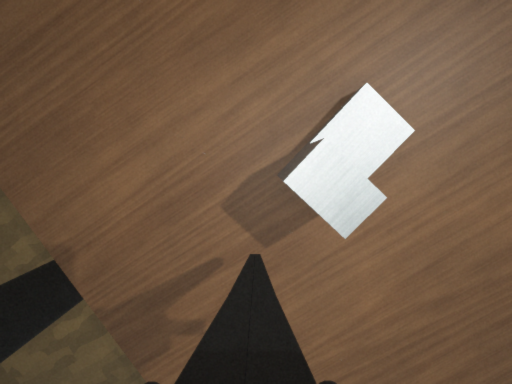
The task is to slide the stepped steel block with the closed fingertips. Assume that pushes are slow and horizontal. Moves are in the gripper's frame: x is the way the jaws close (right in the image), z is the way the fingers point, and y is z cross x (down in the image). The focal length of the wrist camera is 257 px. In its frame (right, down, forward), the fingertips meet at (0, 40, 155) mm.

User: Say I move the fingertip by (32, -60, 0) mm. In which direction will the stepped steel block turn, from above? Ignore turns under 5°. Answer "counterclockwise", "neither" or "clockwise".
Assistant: clockwise

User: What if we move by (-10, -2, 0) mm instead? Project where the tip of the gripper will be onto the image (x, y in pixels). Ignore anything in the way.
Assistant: (238, 255)

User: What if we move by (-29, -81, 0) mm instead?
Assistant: (201, 121)
